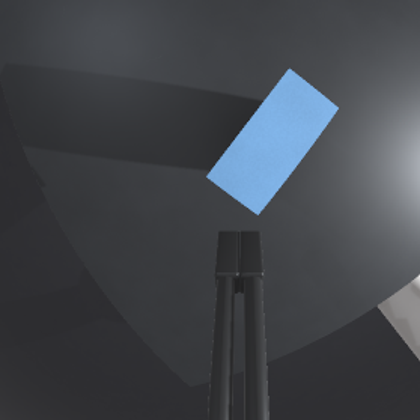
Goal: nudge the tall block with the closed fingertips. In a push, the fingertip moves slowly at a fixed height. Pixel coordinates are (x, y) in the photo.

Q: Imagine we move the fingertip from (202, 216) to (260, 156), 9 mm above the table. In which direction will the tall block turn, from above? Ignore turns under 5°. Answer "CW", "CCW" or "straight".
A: CCW
